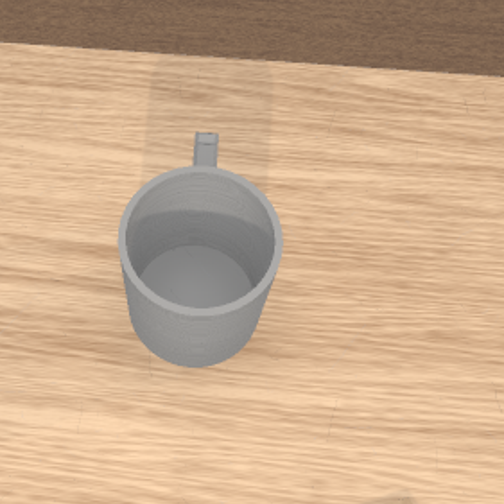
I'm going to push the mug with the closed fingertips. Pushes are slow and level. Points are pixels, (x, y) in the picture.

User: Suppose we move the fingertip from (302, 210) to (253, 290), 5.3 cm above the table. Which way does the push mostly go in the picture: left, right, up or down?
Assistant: down

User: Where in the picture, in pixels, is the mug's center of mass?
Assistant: (196, 266)

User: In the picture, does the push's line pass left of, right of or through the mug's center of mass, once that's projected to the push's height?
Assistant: Right of it

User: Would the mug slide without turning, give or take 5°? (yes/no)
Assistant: no
